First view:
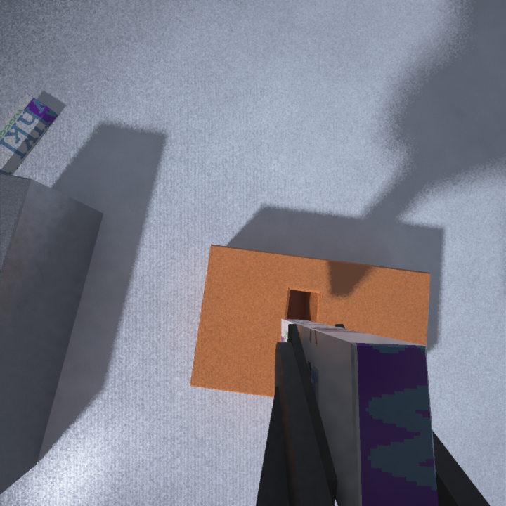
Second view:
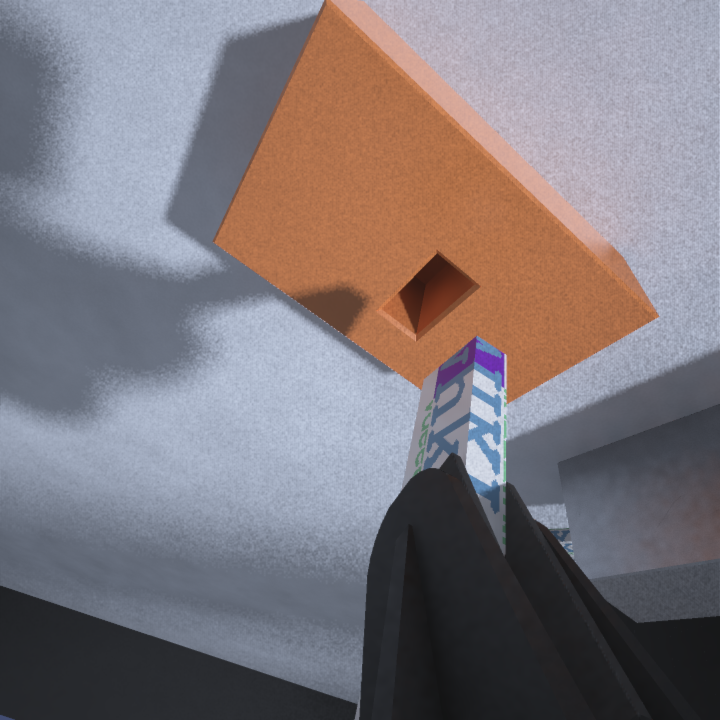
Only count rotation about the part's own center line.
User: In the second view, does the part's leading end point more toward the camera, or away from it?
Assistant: away
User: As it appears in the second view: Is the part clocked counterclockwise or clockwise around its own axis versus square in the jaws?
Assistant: clockwise
